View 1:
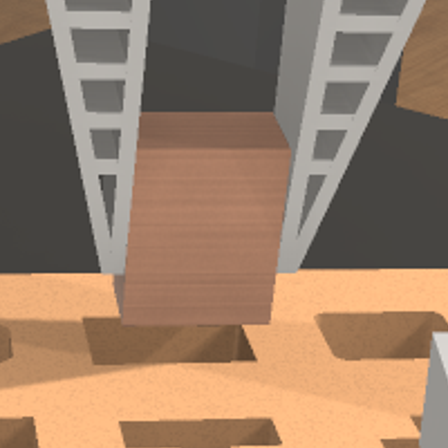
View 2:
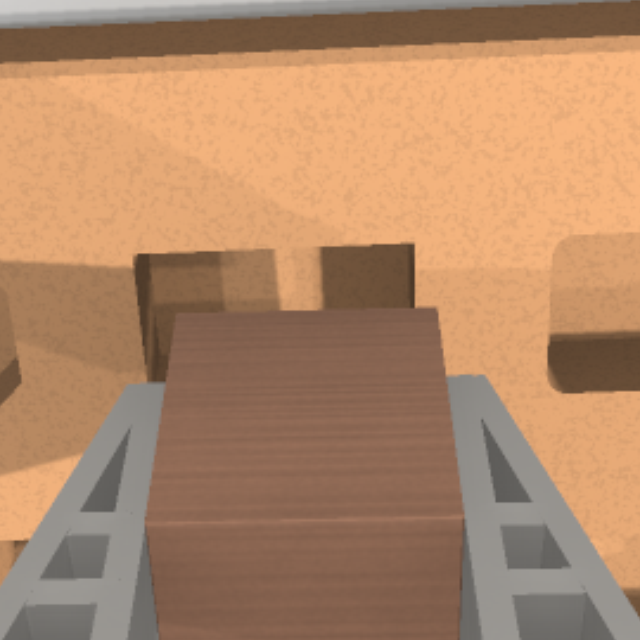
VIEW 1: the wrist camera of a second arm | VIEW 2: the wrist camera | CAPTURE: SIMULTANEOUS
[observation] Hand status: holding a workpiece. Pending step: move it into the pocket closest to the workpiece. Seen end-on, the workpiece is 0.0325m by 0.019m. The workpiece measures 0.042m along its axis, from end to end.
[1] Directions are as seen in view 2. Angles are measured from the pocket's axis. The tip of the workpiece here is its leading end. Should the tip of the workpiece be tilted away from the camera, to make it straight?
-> Yes

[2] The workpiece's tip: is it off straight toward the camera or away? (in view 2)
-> Toward, by 4°.

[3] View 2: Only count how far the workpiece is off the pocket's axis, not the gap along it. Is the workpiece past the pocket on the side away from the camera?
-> Yes

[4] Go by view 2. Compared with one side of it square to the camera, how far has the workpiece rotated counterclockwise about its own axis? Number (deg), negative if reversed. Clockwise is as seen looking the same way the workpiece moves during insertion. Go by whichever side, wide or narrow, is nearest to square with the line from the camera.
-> 2
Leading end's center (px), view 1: [189, 304]
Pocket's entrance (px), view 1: [167, 339]
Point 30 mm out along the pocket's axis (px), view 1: [176, 215]
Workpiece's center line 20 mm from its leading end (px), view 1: [197, 223]
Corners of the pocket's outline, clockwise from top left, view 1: [81, 317], [237, 314], [257, 361], [93, 365]
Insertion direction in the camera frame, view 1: [-0.05, 0.87, 0.49]
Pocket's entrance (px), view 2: [278, 328]
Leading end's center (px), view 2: [308, 373]
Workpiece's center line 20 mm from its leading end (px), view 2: [308, 467]
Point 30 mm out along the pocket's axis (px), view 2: [272, 448]
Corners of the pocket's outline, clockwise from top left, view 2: [131, 254], [414, 242], [416, 397], [150, 407]
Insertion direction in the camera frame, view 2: [0.00, -0.52, 0.85]
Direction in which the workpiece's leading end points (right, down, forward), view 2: [0.01, -0.58, 0.82]
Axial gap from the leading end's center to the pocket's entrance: 10 mm
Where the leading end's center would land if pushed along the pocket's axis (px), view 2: [309, 338]
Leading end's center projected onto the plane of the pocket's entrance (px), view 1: [186, 342]

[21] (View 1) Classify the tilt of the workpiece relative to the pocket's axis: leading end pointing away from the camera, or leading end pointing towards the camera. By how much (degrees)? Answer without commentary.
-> 4° away

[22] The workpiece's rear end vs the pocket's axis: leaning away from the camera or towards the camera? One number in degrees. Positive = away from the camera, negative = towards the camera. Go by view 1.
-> -4
